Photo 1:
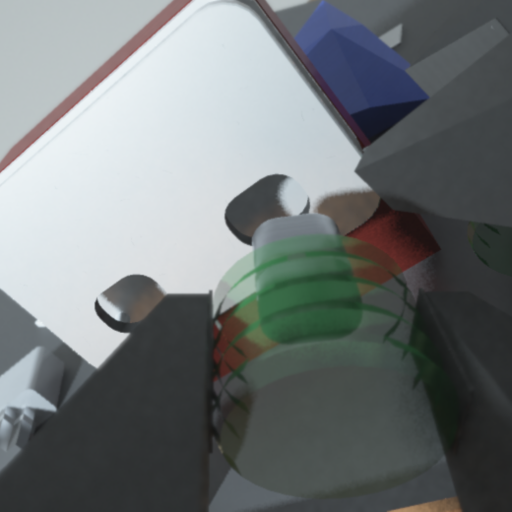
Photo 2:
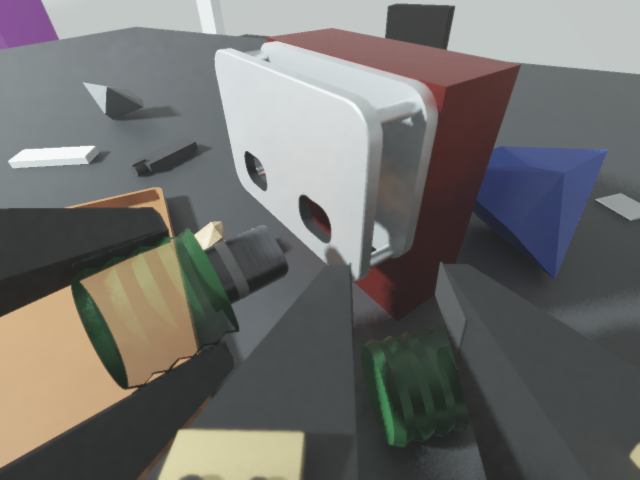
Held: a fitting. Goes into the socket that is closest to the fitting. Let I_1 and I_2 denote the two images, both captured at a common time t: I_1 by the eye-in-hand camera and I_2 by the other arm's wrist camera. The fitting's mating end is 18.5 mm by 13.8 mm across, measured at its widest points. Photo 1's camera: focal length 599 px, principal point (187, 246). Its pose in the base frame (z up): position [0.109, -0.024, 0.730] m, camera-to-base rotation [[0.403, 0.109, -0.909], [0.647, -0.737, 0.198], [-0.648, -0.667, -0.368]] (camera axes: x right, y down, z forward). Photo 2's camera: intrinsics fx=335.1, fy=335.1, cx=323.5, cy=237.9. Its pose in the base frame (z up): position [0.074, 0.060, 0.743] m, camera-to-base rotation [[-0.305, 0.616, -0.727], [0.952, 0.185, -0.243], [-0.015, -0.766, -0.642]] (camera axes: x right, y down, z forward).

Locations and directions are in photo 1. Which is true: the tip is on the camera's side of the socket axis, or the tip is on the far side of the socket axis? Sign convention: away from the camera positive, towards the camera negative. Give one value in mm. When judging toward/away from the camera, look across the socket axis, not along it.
-3
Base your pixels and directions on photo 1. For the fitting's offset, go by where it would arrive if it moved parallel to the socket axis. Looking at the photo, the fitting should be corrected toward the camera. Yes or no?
No
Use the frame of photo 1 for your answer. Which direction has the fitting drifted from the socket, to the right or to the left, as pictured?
It has drifted to the right.
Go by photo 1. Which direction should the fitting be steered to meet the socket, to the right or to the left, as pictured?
It should be steered to the left.
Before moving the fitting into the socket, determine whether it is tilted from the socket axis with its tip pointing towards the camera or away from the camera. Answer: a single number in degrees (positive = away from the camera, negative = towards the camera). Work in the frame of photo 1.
-1.0
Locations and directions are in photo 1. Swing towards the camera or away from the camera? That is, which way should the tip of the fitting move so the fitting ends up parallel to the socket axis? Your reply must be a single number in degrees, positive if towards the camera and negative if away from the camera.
-1.0
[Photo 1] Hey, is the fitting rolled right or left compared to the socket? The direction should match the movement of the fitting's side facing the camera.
right
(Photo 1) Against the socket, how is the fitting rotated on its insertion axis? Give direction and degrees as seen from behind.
Clockwise 30.0°
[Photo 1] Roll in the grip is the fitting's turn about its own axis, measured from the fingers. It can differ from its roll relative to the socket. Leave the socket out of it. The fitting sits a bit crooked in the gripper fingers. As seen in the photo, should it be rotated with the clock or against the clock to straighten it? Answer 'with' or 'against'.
with
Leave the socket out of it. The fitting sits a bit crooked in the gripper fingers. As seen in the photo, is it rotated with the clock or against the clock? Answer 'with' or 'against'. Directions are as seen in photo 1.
against
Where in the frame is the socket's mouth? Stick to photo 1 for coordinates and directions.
(266, 211)
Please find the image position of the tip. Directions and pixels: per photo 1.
(295, 241)
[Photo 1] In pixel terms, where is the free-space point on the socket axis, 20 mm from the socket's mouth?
(272, 254)
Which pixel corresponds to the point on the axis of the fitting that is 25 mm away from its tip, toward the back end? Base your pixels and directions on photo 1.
(310, 314)
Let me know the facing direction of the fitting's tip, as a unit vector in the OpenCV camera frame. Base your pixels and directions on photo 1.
[0.05, -0.53, 0.85]
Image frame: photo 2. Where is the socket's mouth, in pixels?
(314, 219)
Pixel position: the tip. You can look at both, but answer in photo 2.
(274, 250)
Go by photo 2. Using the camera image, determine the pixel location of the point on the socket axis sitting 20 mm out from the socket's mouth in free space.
(267, 240)
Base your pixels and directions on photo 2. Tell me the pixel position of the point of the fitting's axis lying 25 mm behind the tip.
(202, 284)
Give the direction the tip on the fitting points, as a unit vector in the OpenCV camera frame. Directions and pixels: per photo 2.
[0.81, -0.40, 0.43]
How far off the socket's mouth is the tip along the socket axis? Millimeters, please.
21 mm
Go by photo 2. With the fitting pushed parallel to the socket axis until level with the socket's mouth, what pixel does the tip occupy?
(323, 227)
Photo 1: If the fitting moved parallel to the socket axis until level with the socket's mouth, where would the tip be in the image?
(286, 198)
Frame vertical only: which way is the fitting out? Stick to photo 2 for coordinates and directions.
Toward the bottom
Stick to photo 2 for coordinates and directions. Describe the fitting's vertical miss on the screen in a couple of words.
Too far down
